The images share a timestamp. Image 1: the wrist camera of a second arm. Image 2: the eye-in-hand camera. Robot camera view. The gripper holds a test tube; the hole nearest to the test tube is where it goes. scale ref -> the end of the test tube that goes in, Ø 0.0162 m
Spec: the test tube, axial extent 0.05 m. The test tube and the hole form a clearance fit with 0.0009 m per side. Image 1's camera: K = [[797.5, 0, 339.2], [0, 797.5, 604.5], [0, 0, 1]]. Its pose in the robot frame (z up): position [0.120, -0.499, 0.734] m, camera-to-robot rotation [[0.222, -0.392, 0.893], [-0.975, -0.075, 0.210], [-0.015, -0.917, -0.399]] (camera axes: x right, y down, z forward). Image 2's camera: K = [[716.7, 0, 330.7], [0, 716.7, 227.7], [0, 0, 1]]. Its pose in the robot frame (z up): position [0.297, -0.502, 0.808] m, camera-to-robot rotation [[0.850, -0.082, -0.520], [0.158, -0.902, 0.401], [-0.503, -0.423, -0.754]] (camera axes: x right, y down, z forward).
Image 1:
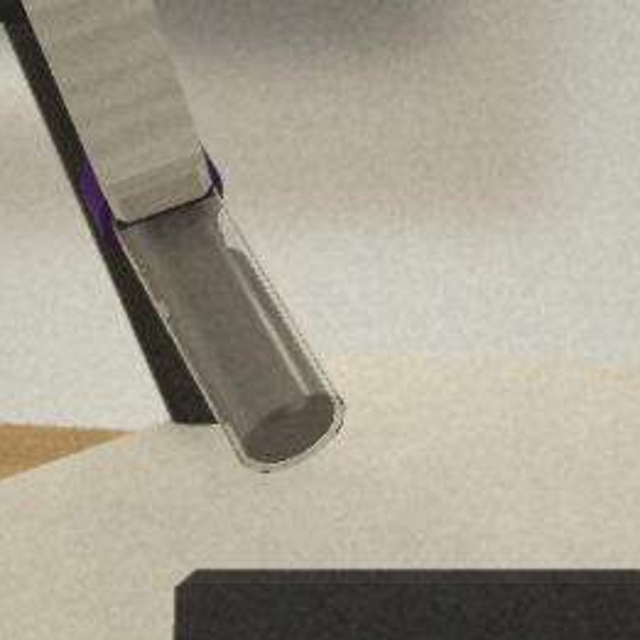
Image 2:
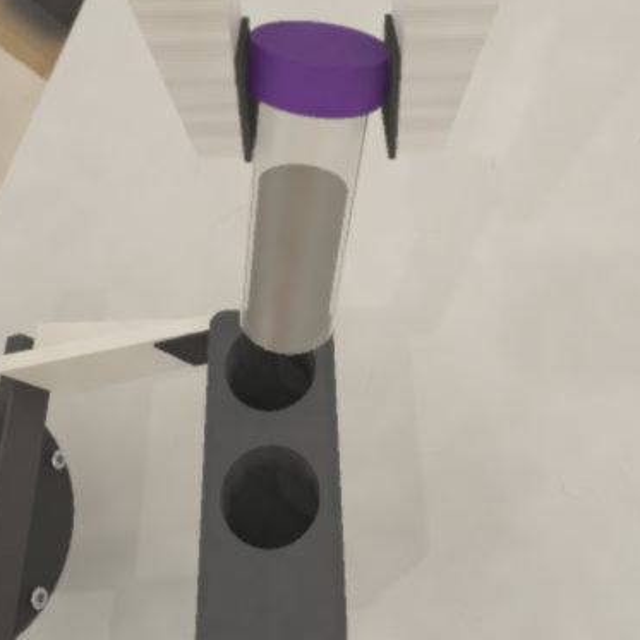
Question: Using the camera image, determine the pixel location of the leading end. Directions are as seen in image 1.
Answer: (296, 439)

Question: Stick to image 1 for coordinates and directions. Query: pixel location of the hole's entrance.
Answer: (294, 585)

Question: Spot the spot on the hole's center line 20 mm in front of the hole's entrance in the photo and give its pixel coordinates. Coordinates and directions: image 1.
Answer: (296, 435)

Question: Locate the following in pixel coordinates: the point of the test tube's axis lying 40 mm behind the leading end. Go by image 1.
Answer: (172, 224)

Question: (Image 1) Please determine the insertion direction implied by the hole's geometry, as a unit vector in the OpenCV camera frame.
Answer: [0.00, 0.99, -0.16]

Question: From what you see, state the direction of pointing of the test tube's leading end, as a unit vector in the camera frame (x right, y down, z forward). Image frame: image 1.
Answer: [0.47, 0.85, -0.25]

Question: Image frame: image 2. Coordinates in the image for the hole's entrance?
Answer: (270, 366)

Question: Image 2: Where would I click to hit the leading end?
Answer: (286, 325)

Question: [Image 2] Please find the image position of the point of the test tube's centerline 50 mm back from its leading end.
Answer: (321, 42)

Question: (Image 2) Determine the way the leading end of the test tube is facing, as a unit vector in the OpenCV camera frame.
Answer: [-0.13, 0.85, 0.52]

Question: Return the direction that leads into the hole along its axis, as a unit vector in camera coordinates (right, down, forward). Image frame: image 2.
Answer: [-0.04, 0.50, 0.87]

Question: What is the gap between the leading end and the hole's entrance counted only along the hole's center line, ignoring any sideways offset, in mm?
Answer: 20.7 mm

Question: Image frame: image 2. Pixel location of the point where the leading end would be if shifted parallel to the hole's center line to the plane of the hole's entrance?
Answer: (287, 364)

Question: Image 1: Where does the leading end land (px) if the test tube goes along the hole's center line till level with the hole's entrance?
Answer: (294, 590)

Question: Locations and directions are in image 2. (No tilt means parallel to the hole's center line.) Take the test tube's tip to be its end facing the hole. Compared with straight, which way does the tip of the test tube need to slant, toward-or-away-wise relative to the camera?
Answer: Away from the camera

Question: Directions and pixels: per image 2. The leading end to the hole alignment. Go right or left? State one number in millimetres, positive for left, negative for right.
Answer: +3.4

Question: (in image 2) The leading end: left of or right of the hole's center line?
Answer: right
